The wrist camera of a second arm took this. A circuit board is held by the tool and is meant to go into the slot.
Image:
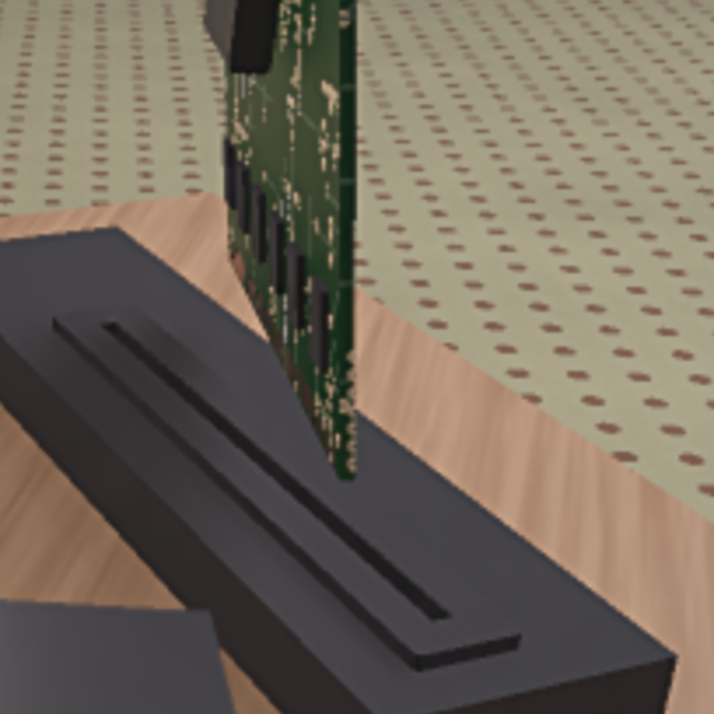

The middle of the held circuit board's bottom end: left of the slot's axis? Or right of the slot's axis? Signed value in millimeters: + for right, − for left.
2.8
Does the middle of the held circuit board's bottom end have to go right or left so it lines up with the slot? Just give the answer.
left
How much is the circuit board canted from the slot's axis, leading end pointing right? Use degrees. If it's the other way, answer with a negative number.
6
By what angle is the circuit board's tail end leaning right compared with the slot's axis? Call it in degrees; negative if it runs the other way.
-6
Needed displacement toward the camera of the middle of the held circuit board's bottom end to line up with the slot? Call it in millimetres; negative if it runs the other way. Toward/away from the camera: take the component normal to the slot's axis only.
-0.1
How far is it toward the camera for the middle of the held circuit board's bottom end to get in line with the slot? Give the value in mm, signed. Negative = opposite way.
-0.1
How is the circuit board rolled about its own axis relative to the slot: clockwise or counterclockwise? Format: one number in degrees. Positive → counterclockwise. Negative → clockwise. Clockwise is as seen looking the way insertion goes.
-21
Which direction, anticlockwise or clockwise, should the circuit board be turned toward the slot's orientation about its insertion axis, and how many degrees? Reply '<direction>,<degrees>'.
anticlockwise,21
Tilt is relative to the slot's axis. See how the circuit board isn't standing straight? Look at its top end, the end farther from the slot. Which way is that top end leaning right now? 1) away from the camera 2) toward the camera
1
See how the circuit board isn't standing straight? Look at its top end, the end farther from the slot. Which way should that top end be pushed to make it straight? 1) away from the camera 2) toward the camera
2
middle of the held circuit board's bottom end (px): [280, 350]
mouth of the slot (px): [248, 446]
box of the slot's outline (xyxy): [103, 324, 446, 614]
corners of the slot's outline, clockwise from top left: [103, 326], [118, 324], [446, 610], [426, 614]
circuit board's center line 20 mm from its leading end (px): [278, 190]
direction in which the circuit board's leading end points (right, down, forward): [0.08, 0.92, 0.38]
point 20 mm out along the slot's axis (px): [262, 300]
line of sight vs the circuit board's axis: 71°
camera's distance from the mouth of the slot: 22.9 cm
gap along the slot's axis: 13.5 mm
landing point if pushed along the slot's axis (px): [270, 448]
